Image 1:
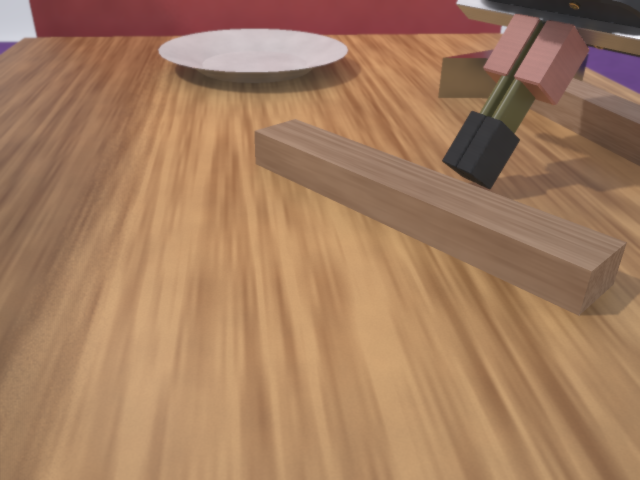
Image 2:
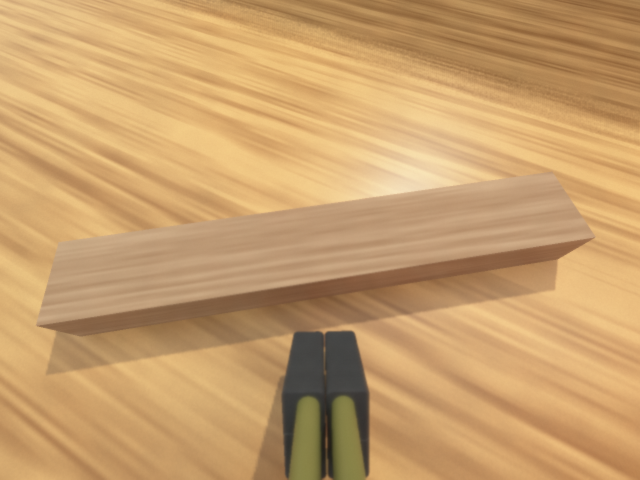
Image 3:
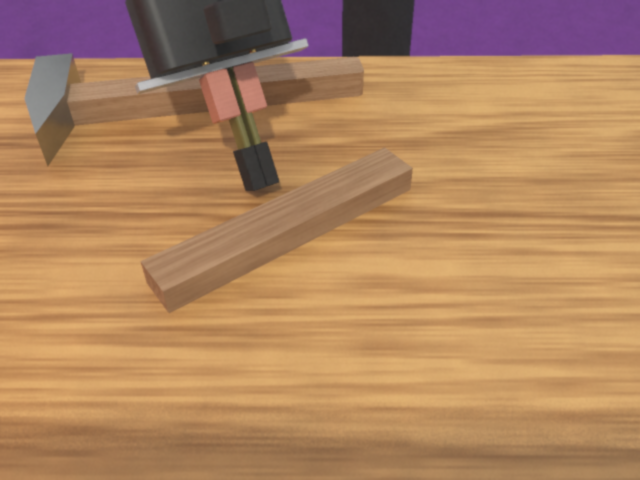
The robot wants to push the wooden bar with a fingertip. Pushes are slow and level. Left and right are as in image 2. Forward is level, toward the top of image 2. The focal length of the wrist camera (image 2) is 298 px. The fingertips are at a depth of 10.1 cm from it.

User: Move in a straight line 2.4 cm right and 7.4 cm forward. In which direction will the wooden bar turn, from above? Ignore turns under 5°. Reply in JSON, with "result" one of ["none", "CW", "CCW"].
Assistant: {"result": "CCW"}

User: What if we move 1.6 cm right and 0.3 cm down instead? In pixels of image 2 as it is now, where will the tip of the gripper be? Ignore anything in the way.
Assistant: [370, 365]
